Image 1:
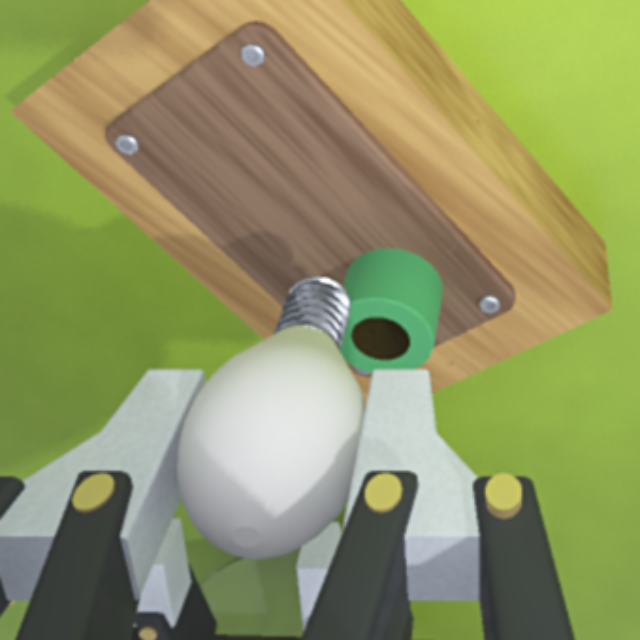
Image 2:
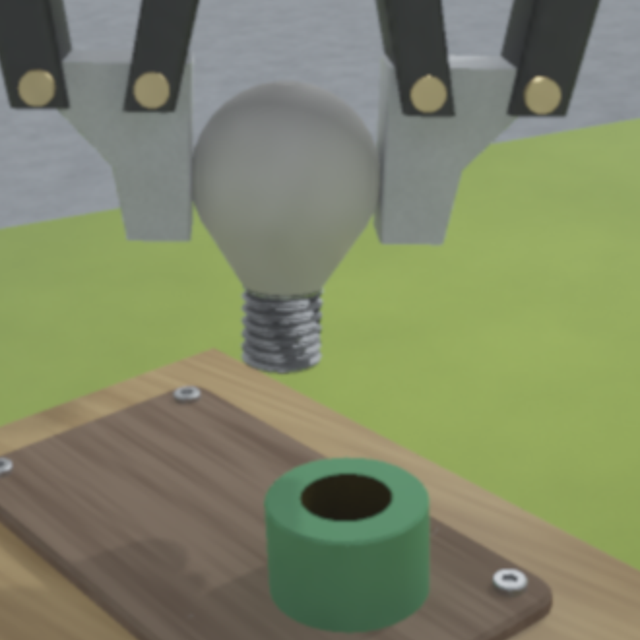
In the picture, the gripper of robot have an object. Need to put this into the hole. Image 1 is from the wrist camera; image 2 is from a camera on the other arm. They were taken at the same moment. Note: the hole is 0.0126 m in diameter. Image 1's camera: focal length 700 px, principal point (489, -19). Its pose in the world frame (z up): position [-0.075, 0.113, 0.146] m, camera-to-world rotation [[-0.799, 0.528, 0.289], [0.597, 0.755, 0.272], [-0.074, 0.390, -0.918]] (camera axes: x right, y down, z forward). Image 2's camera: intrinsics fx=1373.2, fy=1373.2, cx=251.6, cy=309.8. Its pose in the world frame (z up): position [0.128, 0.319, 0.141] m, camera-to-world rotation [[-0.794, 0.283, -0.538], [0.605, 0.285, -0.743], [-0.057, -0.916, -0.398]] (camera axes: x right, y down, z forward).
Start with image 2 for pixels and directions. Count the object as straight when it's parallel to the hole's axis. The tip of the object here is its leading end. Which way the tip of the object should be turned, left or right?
It should be turned to the right.
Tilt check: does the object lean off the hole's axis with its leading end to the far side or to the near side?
near side
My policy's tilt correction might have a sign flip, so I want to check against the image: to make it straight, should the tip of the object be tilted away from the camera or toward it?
The tip should be tilted away from the camera.
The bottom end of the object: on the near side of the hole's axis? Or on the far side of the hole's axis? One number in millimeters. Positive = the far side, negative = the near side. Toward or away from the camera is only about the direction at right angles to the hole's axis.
21.4
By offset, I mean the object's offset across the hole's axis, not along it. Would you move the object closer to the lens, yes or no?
Yes
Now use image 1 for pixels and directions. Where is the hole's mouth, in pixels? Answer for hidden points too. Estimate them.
(380, 339)
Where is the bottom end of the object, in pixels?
(319, 300)
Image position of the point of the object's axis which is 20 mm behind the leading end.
(290, 396)
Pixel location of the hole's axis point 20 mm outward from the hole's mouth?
(357, 432)
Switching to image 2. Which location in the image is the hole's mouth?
(346, 496)
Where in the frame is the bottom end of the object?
(280, 360)
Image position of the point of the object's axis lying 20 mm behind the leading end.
(283, 228)
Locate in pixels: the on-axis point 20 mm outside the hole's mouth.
(341, 363)
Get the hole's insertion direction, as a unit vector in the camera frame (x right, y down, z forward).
[0.06, 0.92, 0.40]
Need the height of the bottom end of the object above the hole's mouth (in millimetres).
10.6 mm
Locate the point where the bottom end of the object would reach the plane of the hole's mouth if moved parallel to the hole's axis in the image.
(284, 424)
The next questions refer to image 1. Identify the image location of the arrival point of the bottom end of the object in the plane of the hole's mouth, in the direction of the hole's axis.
(335, 257)
